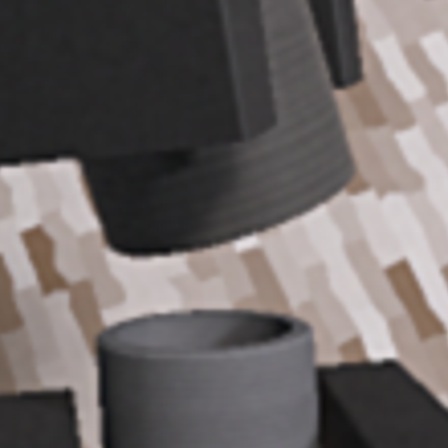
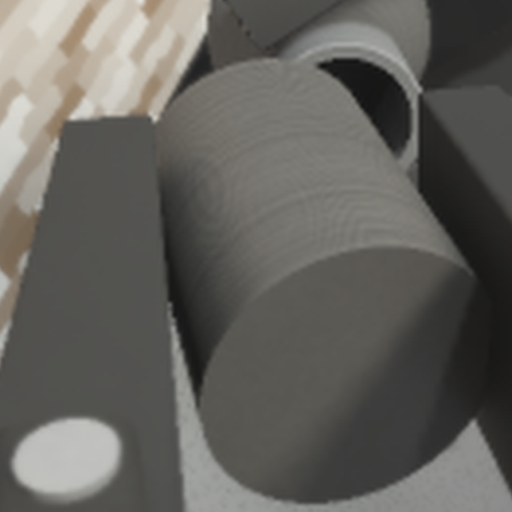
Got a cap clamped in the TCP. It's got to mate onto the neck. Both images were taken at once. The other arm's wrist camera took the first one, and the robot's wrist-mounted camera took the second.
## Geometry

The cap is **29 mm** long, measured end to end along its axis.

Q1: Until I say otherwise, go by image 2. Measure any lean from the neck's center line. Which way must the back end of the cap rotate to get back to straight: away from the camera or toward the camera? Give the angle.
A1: Toward the camera, 13°
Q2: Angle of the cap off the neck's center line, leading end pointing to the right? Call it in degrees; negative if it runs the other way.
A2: -11
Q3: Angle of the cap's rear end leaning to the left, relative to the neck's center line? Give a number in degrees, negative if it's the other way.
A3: -11
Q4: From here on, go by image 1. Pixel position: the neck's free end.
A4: (204, 329)
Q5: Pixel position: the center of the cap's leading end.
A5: (230, 206)
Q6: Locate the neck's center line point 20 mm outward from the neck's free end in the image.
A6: (192, 77)
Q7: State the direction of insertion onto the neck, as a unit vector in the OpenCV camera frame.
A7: [0.05, 1.00, 0.05]
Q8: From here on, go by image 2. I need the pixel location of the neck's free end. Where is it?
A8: (345, 122)
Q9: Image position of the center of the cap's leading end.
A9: (256, 162)
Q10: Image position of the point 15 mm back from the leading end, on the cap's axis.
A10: (299, 258)
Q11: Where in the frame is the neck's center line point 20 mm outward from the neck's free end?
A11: (367, 201)
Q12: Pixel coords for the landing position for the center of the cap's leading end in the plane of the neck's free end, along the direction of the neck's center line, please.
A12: (254, 131)
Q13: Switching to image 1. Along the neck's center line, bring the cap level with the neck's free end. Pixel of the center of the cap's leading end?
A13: (235, 306)
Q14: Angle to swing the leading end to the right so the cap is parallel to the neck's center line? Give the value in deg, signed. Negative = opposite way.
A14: -15
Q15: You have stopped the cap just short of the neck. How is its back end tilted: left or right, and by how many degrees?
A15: Left, 15°
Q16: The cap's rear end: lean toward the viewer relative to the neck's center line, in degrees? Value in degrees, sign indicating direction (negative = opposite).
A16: 9
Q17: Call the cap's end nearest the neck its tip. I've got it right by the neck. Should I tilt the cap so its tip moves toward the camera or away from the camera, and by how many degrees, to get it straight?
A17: Tip toward the camera, 9°
